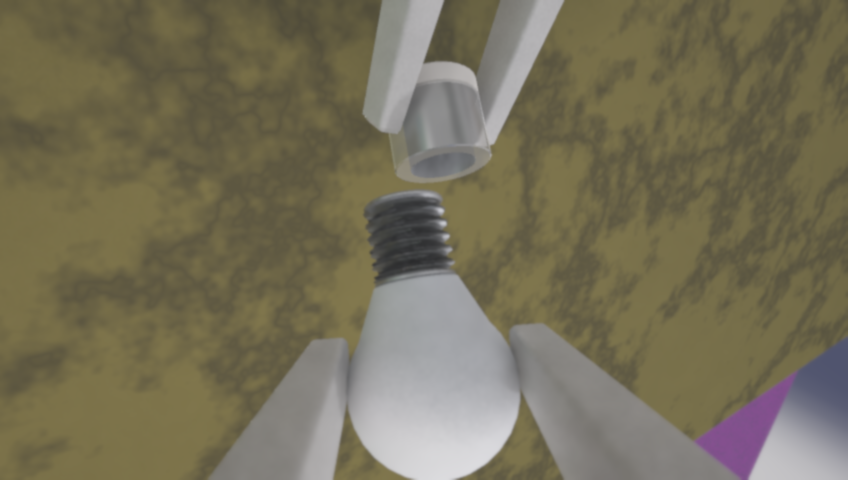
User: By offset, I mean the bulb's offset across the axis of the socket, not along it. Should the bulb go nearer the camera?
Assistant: No

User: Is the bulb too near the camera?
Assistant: Yes

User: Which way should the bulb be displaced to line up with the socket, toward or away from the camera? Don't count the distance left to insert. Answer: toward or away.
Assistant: away

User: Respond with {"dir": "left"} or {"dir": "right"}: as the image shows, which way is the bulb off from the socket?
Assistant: {"dir": "left"}

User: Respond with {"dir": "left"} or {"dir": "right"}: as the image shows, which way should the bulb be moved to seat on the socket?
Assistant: {"dir": "right"}
